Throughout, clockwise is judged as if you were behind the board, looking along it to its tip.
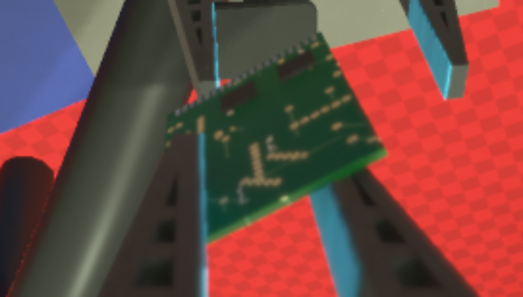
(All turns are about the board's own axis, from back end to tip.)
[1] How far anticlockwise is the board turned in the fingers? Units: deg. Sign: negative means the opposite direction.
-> 30.5
